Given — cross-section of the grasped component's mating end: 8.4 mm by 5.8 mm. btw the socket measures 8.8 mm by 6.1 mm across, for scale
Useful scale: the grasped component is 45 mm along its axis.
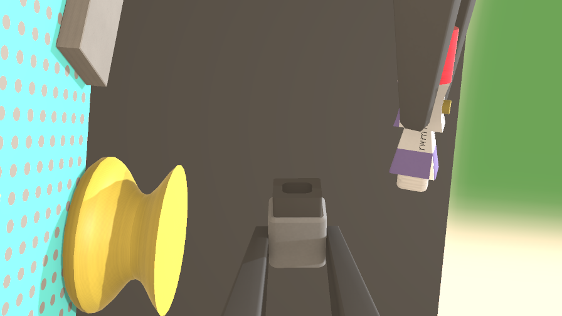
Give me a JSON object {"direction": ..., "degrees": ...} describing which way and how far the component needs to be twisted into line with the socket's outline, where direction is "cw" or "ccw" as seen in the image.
{"direction": "ccw", "degrees": 21}
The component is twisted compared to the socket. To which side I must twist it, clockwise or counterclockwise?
Counterclockwise
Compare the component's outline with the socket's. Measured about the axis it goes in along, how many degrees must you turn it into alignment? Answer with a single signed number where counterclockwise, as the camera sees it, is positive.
+21 degrees
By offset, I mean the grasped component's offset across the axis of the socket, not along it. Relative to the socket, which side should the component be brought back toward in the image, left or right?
Left
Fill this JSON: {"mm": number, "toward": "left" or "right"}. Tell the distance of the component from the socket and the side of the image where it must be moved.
{"mm": 32.4, "toward": "left"}
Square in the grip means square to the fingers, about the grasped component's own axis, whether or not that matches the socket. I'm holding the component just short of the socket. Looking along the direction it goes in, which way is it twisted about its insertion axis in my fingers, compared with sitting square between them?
Counterclockwise
